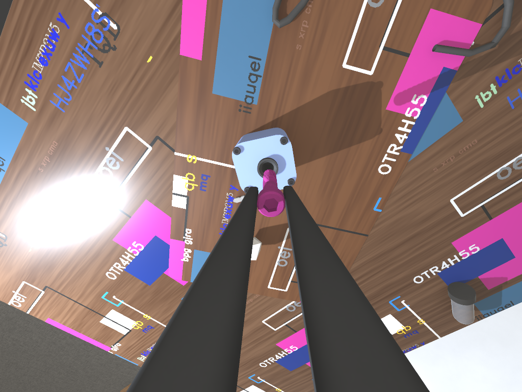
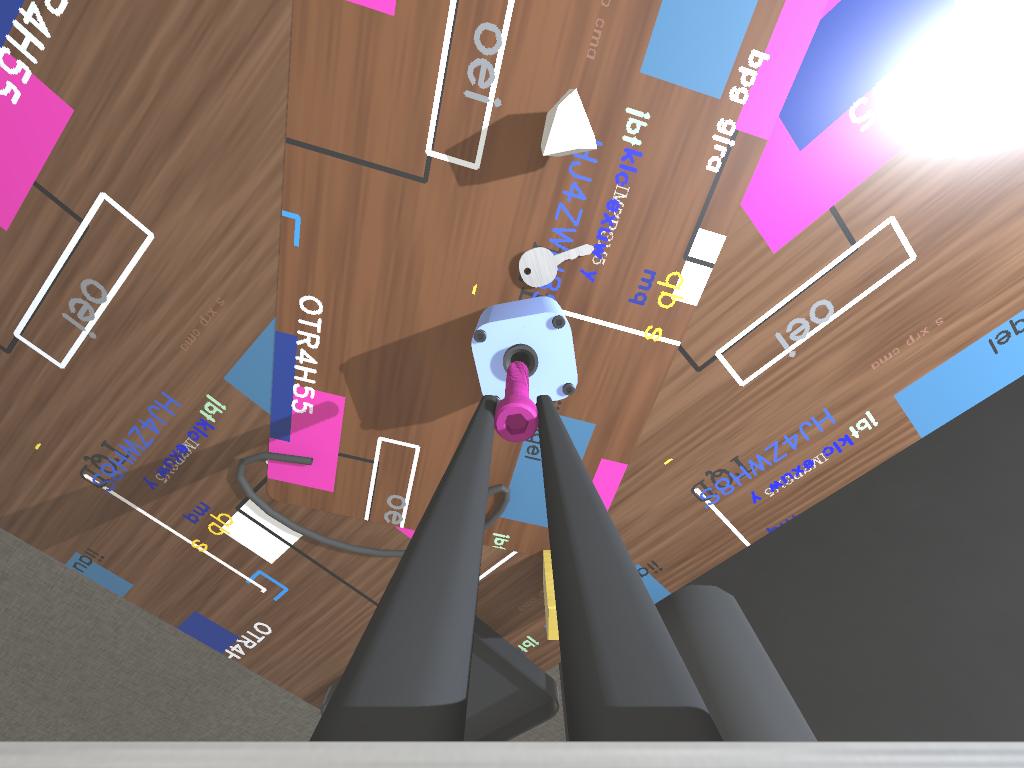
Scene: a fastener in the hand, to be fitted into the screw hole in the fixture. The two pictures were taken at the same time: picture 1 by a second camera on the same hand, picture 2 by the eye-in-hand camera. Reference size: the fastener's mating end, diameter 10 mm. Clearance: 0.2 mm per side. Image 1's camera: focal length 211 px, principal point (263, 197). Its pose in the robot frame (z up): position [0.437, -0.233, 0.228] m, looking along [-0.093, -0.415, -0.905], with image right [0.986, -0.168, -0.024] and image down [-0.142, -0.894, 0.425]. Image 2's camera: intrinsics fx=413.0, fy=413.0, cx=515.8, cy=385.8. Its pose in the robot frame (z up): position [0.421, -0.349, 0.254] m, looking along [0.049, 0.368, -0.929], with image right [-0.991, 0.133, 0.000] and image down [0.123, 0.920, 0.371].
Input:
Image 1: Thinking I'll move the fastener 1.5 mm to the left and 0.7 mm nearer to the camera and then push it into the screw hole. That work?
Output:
Yes. It's already straight, so go ahead.
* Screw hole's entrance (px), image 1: (267, 169)
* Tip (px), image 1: (269, 175)
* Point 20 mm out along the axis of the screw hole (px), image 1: (267, 177)
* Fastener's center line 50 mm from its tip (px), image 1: (271, 203)
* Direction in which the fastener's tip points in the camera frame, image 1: [0.01, -0.41, 0.91]
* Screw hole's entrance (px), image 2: (520, 362)
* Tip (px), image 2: (517, 370)
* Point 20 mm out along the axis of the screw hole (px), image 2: (521, 377)
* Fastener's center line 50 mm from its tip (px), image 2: (516, 422)
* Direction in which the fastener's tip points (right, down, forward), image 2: [0.01, -0.39, 0.92]
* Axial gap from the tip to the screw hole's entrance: 13.7 mm
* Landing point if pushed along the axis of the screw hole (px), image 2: (517, 361)
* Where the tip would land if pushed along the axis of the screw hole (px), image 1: (269, 169)

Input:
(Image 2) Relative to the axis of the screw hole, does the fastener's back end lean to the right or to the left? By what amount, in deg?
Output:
Left, 1 deg
